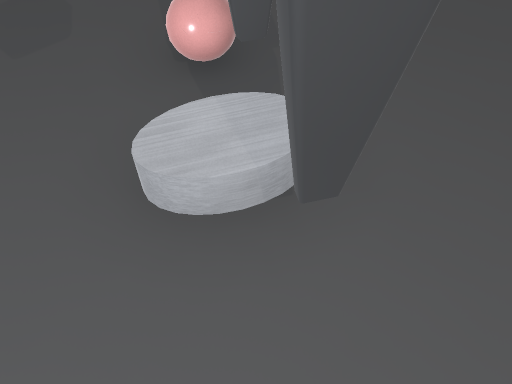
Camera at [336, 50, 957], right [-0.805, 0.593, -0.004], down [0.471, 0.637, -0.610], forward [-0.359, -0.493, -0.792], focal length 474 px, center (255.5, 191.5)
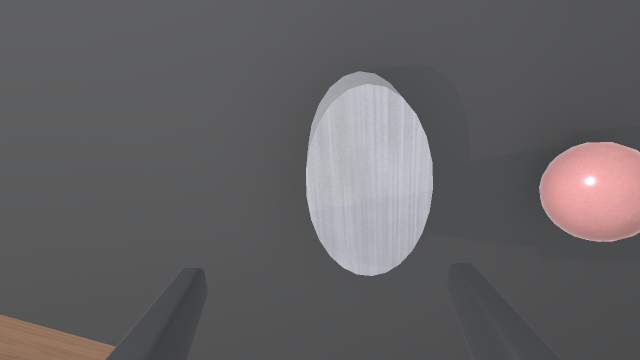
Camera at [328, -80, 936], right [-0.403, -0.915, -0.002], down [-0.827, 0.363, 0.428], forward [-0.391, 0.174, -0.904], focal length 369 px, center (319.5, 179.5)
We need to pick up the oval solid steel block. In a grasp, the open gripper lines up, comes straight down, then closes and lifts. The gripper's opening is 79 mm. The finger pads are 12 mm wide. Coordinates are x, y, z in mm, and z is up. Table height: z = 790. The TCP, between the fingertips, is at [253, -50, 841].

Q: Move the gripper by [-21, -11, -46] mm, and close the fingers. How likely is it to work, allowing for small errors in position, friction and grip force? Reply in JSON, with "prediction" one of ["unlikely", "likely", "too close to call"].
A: {"prediction": "too close to call"}

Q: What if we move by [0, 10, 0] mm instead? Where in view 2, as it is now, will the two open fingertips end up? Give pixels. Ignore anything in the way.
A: [181, 290] and [419, 285]

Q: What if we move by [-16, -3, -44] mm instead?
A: [257, 237] and [432, 234]

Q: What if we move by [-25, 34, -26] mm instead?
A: [186, 307] and [368, 304]
